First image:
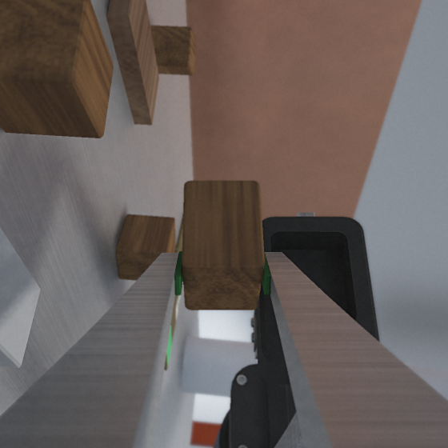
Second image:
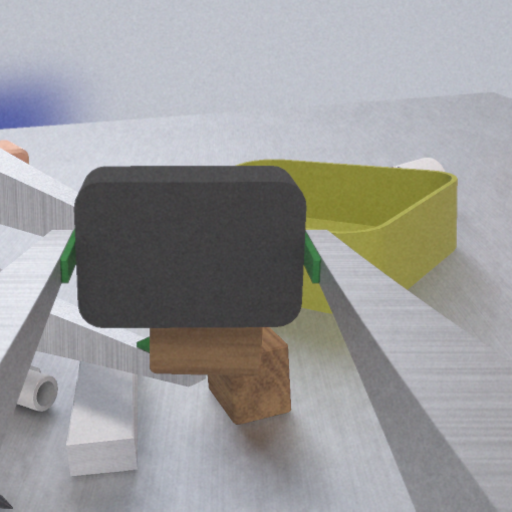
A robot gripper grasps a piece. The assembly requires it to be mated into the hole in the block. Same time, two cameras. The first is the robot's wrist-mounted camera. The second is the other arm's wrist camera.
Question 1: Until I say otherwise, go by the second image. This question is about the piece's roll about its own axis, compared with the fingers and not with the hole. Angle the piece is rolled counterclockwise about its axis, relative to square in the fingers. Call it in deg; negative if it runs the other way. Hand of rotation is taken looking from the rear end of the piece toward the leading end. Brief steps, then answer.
Across its leading end, its midline runs from (151, 337) to (259, 339)
Square in the fingers, that would run from (151, 337) to (259, 339)
So it's rolled about 0°
Answer: 0

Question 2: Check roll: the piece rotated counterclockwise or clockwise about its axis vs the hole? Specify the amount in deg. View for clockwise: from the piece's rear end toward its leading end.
1 deg counterclockwise

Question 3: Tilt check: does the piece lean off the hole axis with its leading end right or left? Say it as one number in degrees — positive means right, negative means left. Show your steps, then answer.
Leading end at (205, 338)
10 mm back along its center line: (205, 321)
If it were straight, that would be at (203, 321)
The difference has a component of 1.7 px right
At about 3.87 px/mm, that's 1.7 / 3.87 = 0.4 mm
Its rear end leans asin(0.4 / 10) = 2° that way, so its leading end points left
Answer: -2

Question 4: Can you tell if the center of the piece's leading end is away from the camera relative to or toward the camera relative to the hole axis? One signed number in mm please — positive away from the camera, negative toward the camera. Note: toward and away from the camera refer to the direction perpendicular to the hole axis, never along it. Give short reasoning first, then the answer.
The second image: leading end at (205, 338), hole at (200, 236)
The first image: leading end at (220, 268), hole at (312, 275)
Let g be the gap along the axis, d the offset away from the second image's camera, and s the offset to the right in the second image
s ≈ -1.6 mm
In the second image it looks -25.1 mm out along the axis: 0.3 g - 0.95 d - 0.01 s = -25.1
In the first image it looks -5.6 mm out along the axis: 0.49 g - 0.18 d + 0.86 s = -5.6
Solving: g = 1.2 mm, d = 26.8 mm
Answer: 26.8
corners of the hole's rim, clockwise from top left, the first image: (270, 231), (346, 231), (358, 324), (274, 323)
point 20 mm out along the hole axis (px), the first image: (322, 240)
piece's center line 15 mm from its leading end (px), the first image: (221, 240)
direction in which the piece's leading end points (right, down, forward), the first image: [0.02, 0.55, 0.83]
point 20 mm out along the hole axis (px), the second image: (196, 213)
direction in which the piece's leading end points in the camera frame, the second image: [-0.03, 0.28, -0.96]
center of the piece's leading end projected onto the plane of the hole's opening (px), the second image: (205, 340)
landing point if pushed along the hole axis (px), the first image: (220, 270)

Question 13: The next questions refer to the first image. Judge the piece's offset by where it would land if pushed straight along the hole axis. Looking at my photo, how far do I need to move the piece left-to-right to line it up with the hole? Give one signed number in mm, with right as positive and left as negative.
+26.5 mm

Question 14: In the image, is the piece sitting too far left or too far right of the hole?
Left
